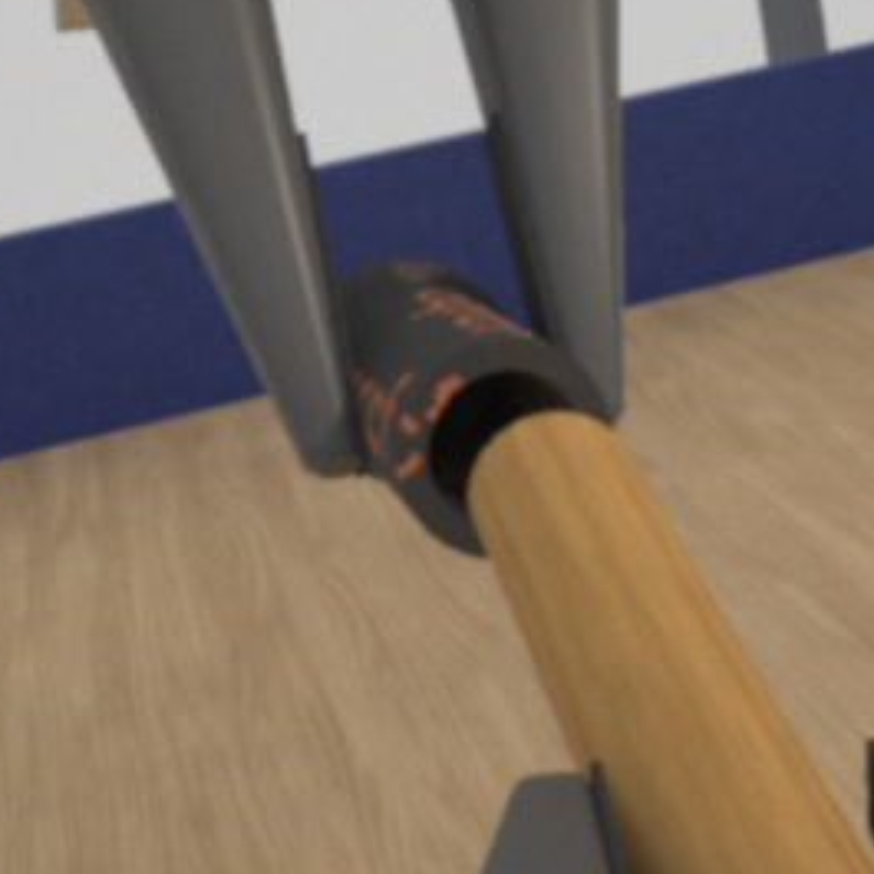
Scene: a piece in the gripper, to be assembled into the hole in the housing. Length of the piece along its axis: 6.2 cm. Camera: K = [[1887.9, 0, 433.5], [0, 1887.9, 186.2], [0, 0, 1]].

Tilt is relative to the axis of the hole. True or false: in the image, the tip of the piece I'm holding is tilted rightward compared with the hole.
True
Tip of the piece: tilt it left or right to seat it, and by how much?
Left by 2°
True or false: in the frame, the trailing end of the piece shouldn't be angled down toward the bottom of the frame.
True
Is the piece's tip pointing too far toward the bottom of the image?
No
